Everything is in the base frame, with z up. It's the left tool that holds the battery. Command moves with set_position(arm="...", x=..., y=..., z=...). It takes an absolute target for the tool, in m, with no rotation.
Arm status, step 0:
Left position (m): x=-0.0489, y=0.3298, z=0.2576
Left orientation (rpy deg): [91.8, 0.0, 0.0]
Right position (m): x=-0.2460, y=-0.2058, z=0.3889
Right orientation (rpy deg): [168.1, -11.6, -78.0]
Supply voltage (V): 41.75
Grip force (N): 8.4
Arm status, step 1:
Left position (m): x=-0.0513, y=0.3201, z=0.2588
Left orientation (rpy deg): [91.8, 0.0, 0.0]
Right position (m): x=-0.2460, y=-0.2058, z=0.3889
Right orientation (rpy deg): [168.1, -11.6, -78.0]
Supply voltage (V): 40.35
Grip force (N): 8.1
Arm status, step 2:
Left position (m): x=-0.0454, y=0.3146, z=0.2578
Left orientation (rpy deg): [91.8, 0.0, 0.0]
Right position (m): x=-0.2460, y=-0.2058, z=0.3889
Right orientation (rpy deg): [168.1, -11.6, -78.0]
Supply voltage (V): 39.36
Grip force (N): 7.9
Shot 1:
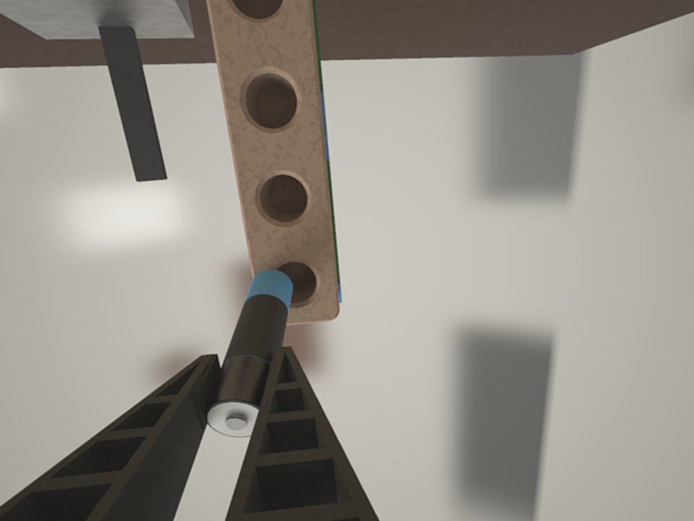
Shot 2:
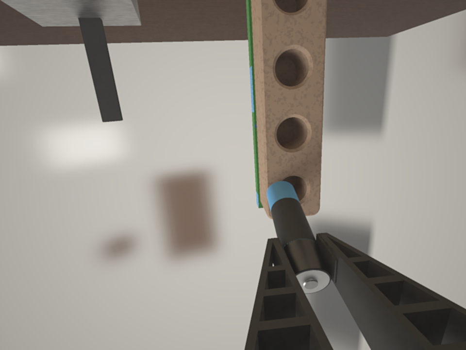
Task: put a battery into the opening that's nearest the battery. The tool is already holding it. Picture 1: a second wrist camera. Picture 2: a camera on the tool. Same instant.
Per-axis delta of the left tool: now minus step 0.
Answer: x=0.0035, y=-0.0152, z=0.0002
